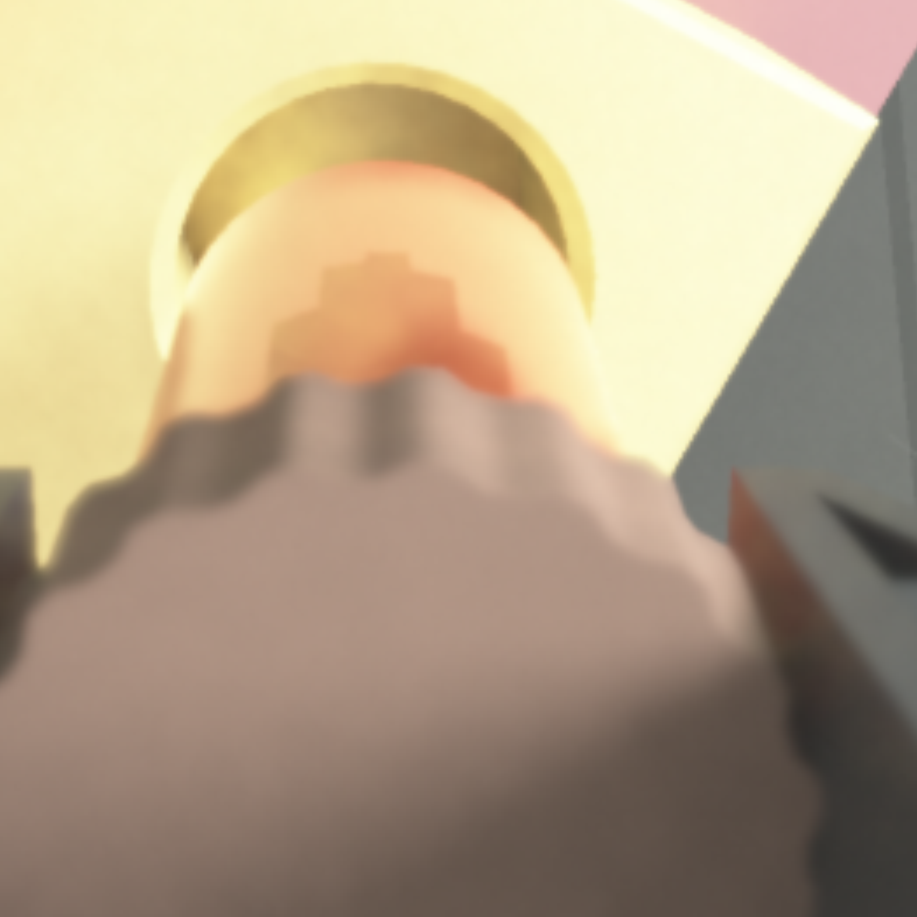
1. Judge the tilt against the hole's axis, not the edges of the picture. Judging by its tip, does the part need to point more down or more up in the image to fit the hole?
down
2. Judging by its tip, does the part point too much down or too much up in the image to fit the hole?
up
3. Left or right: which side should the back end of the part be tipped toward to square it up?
Right
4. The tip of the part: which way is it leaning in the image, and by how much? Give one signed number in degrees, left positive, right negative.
-4°
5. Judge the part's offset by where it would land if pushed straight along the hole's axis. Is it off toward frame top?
No
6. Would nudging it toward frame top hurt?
No
